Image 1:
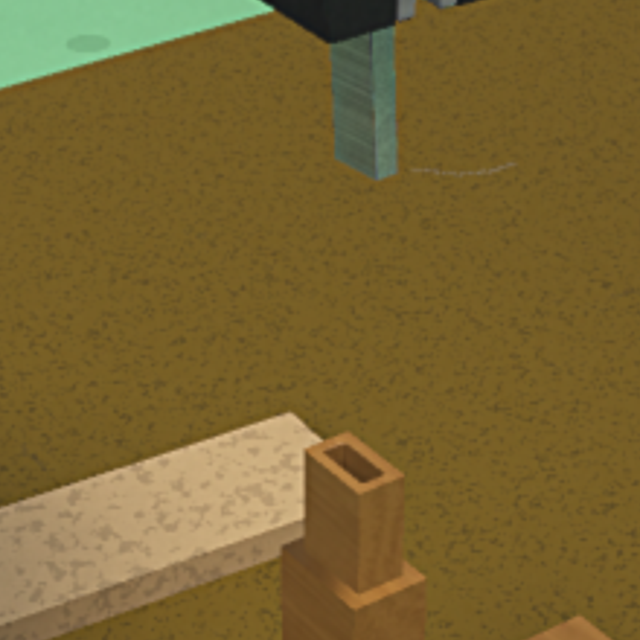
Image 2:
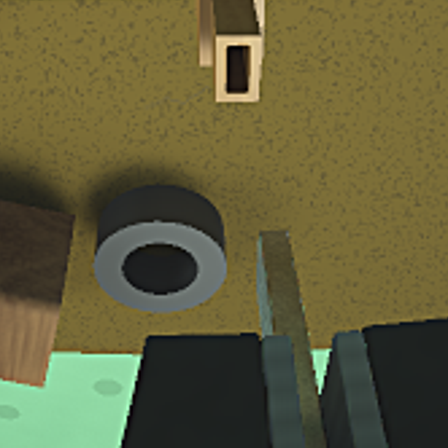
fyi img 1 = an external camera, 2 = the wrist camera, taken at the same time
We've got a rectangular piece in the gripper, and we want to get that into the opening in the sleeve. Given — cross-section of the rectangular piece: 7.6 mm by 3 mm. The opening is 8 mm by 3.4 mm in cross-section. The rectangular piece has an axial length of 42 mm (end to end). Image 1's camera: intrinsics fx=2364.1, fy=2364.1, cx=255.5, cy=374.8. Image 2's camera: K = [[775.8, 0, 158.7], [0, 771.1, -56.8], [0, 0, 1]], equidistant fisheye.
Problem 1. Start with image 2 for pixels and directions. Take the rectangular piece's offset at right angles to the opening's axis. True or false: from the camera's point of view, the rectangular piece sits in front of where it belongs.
False
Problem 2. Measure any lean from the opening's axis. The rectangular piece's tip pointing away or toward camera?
away
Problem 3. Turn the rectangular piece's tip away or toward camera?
toward
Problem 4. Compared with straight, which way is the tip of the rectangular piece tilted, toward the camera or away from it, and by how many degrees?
Away from the camera, 4°
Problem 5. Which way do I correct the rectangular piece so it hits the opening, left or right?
left
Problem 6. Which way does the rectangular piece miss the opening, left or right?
right
